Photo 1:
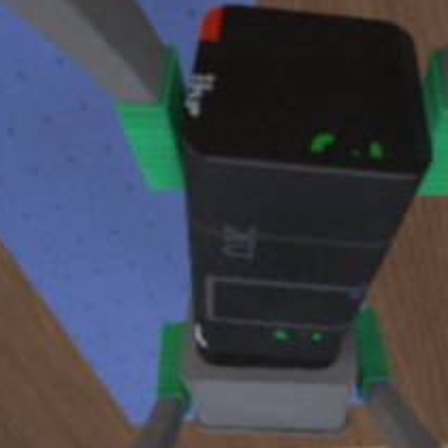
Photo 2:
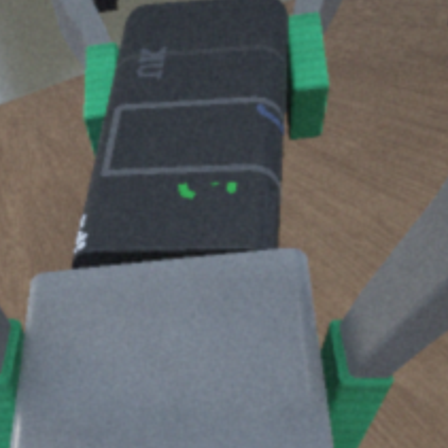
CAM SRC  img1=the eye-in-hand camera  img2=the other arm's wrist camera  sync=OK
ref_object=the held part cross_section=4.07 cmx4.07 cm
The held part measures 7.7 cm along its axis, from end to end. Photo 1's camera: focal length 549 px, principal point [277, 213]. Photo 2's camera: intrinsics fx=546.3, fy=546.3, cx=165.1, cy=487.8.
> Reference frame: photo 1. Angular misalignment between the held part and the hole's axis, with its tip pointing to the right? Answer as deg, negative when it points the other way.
-6
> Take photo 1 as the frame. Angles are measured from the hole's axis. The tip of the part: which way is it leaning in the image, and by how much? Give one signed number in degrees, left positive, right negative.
6°
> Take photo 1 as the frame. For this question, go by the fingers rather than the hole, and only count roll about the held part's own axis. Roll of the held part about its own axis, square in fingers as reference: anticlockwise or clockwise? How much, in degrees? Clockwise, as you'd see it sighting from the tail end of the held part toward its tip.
0 degrees
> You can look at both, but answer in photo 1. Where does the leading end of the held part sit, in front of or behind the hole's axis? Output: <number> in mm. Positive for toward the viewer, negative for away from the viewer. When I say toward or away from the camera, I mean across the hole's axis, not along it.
0.0
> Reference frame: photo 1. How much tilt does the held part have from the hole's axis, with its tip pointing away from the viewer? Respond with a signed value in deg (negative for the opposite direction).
2
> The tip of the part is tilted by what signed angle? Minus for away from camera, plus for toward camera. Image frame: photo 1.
-2°
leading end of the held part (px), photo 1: [271, 287]
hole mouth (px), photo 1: [271, 301]
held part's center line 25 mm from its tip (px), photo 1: [280, 241]
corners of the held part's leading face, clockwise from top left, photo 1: [208, 223], [339, 235], [343, 361], [191, 350]
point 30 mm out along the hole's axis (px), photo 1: [267, 245]
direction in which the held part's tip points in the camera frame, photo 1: [-0.09, 0.58, 0.81]
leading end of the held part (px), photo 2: [179, 320]
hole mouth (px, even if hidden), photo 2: [178, 350]
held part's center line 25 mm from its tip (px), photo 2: [189, 234]
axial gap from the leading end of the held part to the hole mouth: 8.0 mm
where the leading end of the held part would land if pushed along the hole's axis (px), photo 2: [179, 350]
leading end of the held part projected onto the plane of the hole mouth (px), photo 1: [272, 301]
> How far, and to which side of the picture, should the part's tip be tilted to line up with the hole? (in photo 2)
6° to the right
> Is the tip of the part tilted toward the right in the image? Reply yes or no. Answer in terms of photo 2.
no
